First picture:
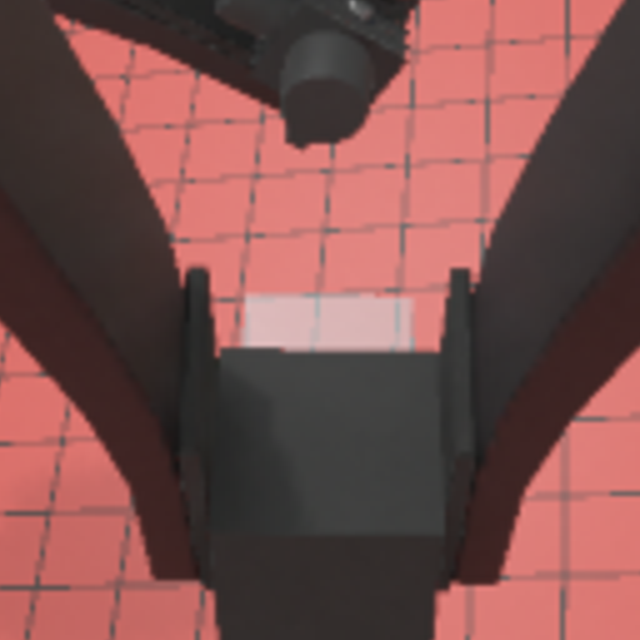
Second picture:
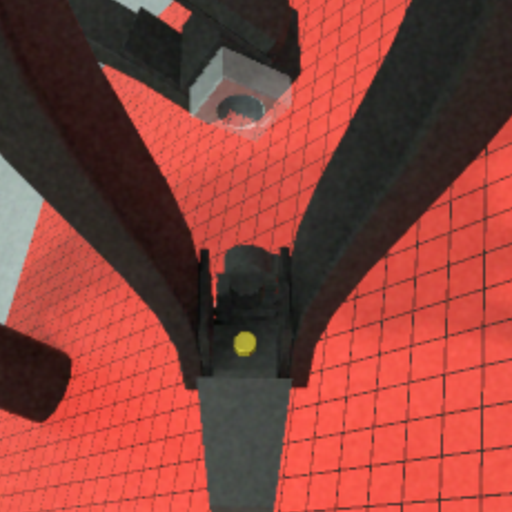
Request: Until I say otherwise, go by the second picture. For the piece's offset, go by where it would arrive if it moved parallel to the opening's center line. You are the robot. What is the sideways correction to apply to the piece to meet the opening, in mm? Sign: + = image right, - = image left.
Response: -0.9 mm

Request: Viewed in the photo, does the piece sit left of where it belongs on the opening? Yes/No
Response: No

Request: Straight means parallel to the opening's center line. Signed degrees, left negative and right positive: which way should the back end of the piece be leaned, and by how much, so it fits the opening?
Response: +1.9°

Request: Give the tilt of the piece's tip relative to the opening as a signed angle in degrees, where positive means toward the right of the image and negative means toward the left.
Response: +1.9°

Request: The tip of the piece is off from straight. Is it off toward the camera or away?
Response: toward

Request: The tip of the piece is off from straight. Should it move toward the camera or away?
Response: away

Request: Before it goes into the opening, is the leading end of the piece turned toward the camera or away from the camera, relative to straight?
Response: toward

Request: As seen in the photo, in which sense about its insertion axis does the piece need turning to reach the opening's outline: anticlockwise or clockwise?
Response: clockwise

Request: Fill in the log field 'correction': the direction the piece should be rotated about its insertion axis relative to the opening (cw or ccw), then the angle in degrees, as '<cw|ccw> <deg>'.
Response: cw 31.9

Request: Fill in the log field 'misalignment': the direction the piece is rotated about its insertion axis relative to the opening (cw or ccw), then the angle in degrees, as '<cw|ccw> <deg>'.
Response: ccw 31.9
